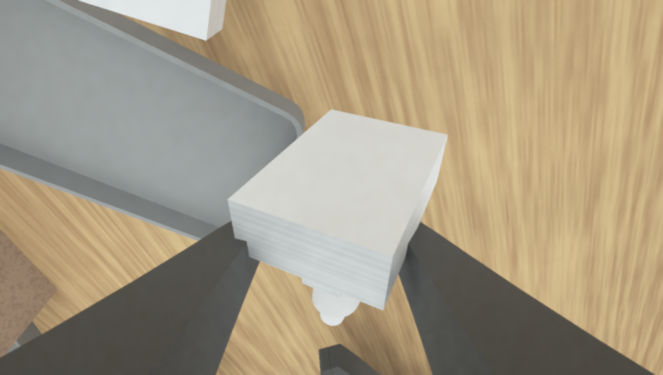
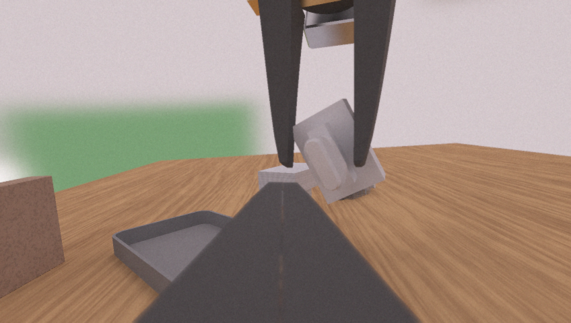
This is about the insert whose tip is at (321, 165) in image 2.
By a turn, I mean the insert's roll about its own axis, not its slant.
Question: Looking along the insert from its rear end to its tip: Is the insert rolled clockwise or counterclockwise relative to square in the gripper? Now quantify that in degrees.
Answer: clockwise, 25 degrees
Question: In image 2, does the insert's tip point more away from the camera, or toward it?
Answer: toward
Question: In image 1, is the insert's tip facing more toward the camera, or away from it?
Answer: away
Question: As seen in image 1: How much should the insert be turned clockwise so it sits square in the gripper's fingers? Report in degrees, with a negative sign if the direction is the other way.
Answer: -25
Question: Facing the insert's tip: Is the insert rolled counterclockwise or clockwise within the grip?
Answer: counterclockwise
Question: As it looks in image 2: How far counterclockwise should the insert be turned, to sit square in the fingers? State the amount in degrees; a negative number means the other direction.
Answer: -25
